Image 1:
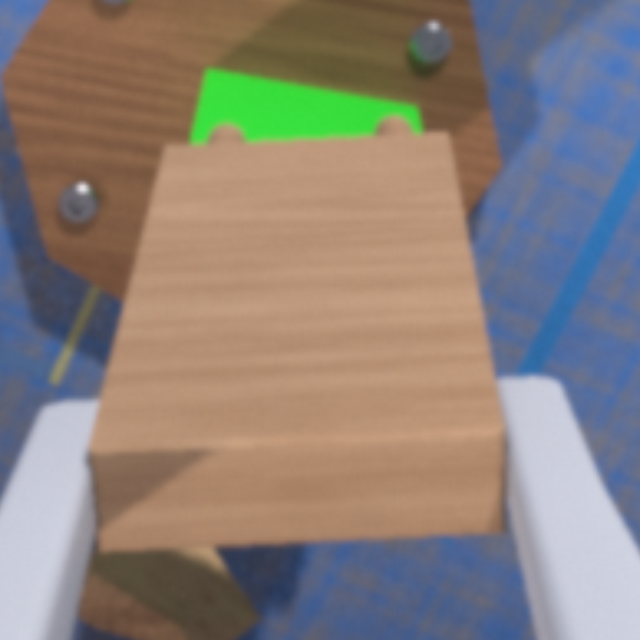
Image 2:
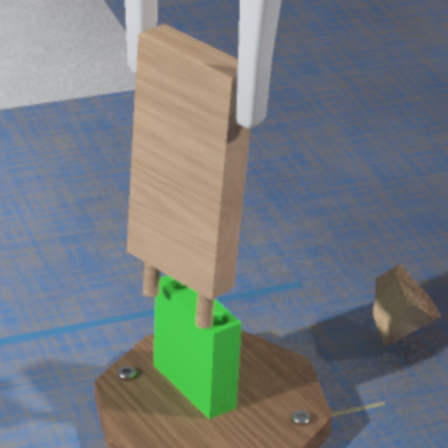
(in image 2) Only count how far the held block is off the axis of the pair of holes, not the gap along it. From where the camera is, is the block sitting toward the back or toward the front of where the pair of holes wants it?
front
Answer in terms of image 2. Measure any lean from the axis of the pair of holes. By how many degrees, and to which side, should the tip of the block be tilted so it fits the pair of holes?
2° to the right
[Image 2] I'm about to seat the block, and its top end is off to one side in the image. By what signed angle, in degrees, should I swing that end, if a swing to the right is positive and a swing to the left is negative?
-2°
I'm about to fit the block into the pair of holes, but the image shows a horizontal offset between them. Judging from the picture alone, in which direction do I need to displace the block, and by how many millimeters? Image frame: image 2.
Right, 5.4 mm.
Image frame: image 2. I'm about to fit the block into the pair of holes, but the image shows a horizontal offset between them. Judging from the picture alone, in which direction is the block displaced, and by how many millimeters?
Left, 5.4 mm.
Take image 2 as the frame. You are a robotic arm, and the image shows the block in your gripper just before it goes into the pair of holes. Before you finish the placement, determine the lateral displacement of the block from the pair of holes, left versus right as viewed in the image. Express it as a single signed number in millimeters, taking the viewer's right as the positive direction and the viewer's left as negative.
-5.4 mm
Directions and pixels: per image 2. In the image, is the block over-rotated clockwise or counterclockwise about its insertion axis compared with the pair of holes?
counterclockwise
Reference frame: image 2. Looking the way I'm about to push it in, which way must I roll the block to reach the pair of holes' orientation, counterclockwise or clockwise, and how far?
Clockwise, 14°.
